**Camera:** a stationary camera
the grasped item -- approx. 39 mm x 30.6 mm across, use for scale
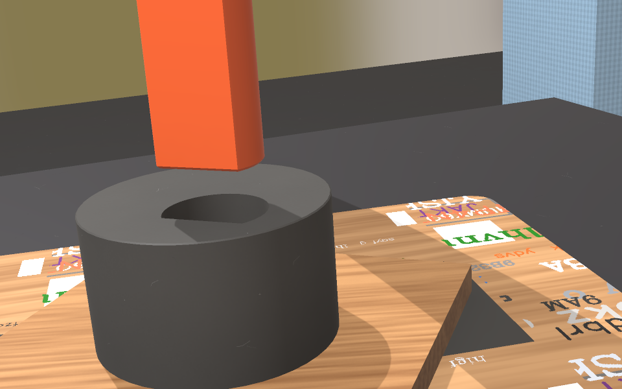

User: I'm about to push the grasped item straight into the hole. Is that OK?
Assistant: Yes. It's lined up and straight, so slide it straight in.
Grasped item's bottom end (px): (211, 162)
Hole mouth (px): (215, 210)
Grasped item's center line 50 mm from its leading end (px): (197, 22)
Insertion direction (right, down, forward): [0.06, 0.95, 0.30]
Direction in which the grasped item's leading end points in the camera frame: [0.06, 0.95, 0.30]
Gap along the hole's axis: 18 mm
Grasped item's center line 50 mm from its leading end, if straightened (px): (196, 22)
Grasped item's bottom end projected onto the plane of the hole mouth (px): (216, 210)
